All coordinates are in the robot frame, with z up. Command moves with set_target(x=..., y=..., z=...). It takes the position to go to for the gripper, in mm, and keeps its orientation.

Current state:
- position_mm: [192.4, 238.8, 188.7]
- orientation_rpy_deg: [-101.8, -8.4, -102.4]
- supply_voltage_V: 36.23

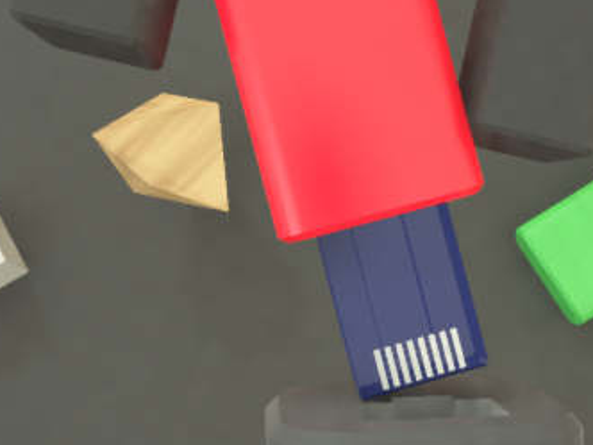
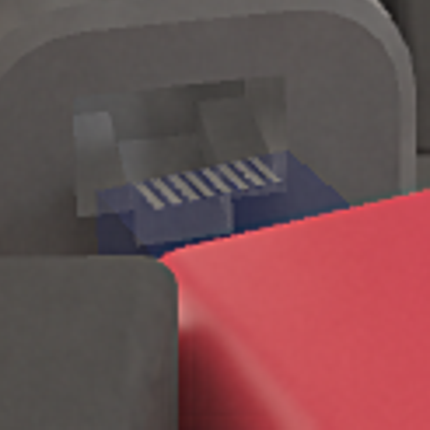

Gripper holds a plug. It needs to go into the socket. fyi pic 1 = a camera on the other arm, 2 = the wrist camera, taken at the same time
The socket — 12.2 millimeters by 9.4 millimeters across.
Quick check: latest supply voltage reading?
36.23 V
